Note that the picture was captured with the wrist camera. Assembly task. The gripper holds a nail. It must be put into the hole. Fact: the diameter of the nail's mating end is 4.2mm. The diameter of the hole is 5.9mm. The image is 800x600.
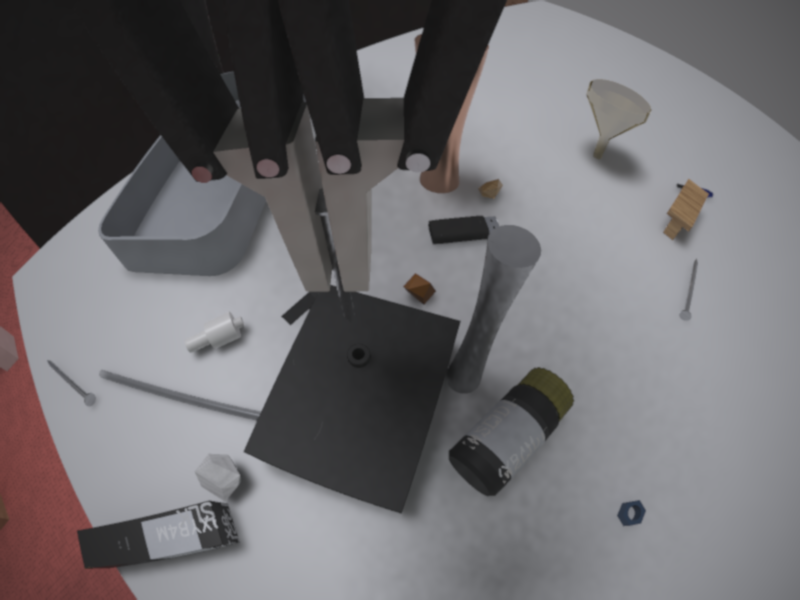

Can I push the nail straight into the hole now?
Yes. It's lined up and straight, so push it straight in.
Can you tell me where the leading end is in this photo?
[351, 322]
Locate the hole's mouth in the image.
[358, 353]
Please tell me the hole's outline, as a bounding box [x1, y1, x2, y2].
[351, 347, 364, 359]
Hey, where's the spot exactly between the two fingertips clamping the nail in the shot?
[339, 267]
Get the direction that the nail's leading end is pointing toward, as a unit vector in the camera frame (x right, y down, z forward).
[0.00, 0.53, 0.85]
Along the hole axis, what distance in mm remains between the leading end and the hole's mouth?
29.9 mm
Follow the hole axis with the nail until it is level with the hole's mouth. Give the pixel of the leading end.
[358, 354]
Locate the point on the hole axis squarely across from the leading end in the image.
[351, 322]
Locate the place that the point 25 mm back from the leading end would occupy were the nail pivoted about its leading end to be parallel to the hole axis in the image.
[342, 285]
